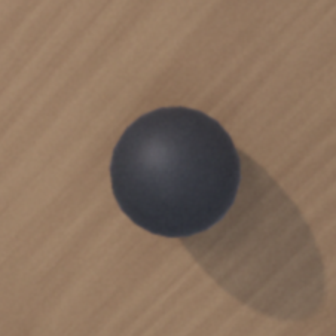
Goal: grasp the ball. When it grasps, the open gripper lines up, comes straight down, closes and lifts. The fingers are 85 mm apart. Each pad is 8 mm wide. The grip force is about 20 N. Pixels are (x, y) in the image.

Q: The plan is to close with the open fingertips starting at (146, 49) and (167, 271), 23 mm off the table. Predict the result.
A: It's held firmly, and lifts cleanly.
